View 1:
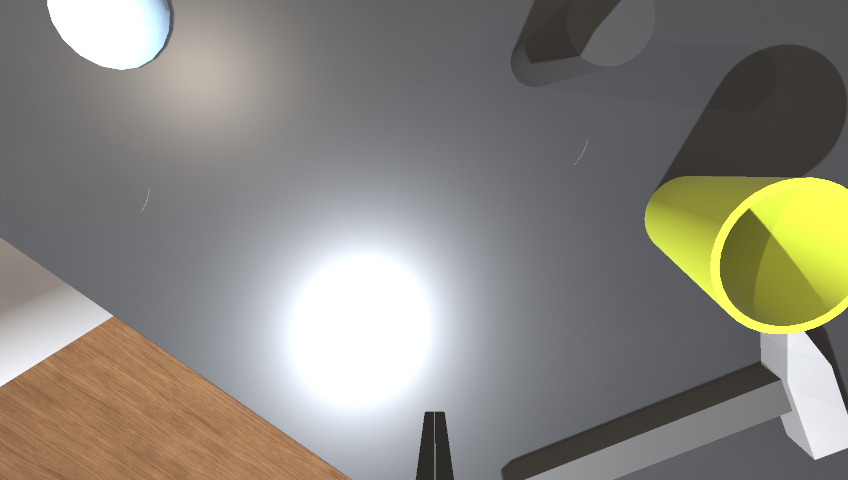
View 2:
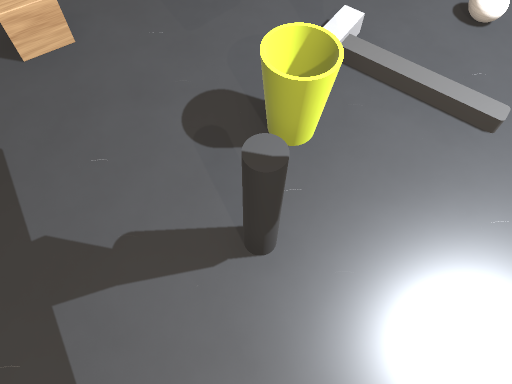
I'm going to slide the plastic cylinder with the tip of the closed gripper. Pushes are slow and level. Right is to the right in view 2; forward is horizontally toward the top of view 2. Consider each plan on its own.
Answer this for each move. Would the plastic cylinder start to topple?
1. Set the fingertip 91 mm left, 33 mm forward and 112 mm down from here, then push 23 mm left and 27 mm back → Yes
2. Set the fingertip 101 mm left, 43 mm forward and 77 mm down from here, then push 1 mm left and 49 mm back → Yes
